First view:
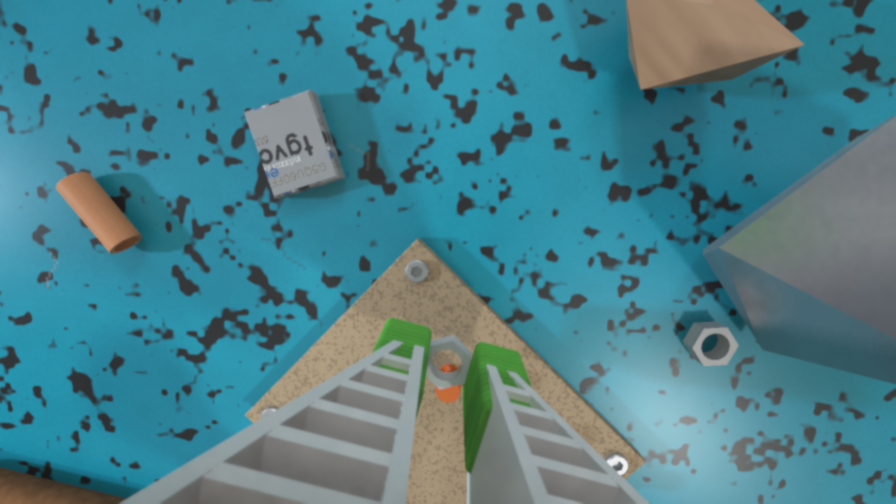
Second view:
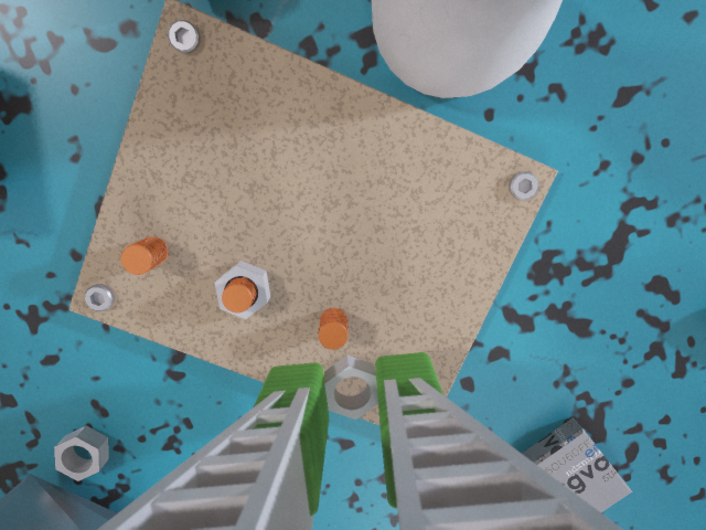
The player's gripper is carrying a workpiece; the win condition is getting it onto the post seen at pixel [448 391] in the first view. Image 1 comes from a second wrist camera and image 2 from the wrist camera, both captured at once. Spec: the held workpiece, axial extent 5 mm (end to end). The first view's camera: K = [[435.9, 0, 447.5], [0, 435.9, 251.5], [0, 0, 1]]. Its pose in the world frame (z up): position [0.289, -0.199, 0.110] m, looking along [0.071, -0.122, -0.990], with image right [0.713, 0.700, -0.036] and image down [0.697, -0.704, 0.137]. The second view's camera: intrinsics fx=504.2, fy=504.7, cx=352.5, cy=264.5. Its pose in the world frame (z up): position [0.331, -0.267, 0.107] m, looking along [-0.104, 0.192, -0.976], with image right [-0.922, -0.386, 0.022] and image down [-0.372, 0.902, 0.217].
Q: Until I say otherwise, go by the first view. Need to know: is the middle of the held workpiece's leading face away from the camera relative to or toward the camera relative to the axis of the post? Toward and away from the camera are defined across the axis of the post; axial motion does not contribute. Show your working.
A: The first view: leading end at [447, 357], post at [448, 391]
The second view: leading end at [350, 380], post at [333, 336]
Let g be the gap along the axis, d the offset away from the first view's camera, and s the offset to the right in the first view
s ≈ -0.8 mm
In the first view it looks -7.2 mm out along the axis: 0.43 g + 0.9 d + 0.01 s = -7.2
In the second view it looks 8.3 mm out along the axis: 0.35 g - 0.88 d + 0.32 s = 8.3
Solving: g = 2.0 mm, d = -8.9 mm
Answer: Toward
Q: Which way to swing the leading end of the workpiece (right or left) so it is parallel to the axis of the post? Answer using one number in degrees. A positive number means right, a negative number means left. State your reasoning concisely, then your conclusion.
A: Leading end at [447, 357]
10 mm back along its center line: [444, 373]
If it were straight, that would be at [445, 376]
The difference has a component of 1.5 px left
At about 4.94 px/mm, that's 1.5 / 4.94 = 0.3 mm
Its back end leans asin(0.3 / 10) = 2° that way, so its leading end points right
Answer: -2
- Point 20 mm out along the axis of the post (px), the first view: [444, 439]
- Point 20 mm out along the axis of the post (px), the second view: [331, 381]
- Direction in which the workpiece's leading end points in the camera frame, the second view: [-0.07, -0.26, 0.96]
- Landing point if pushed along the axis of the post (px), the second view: [350, 375]
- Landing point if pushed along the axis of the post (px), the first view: [447, 354]
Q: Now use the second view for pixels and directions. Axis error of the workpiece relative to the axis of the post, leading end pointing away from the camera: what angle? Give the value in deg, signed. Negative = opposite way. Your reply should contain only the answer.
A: -3
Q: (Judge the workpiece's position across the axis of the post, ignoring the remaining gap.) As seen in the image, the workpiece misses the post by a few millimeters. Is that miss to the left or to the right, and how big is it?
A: To the right, 3.4 mm
